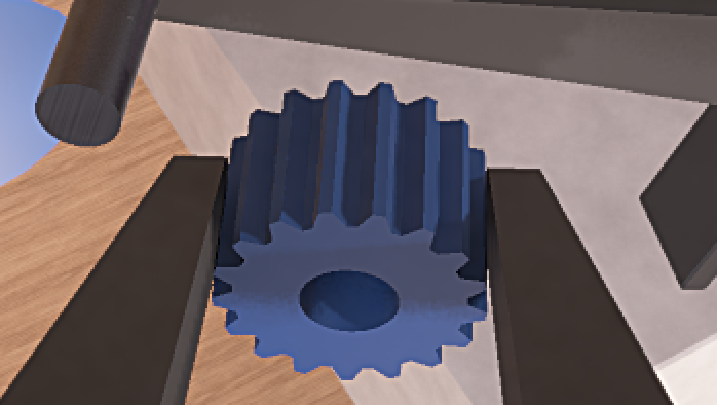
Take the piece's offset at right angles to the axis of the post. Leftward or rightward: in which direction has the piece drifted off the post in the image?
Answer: Rightward

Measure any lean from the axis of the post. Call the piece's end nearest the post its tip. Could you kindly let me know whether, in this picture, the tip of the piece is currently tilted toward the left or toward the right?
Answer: The tip is tilted toward the left.
